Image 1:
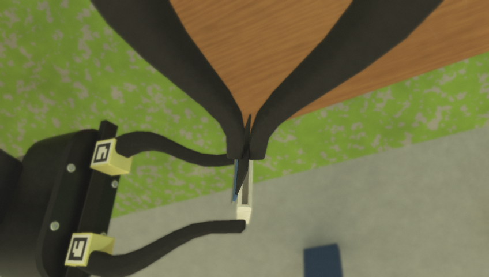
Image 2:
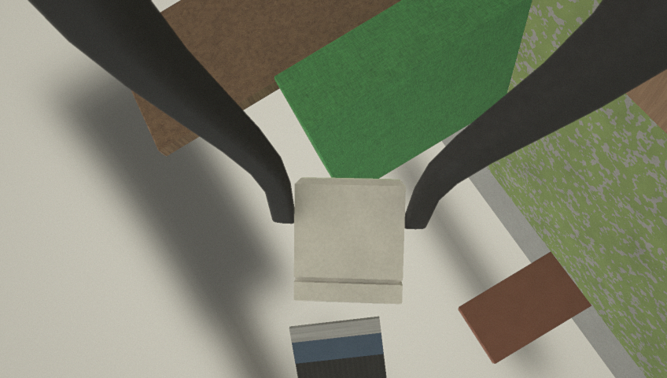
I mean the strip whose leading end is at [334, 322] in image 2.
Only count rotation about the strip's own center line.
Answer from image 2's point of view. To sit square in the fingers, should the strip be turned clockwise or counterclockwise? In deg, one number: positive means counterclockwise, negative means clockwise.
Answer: -2.2
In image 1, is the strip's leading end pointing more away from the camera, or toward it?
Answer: Away
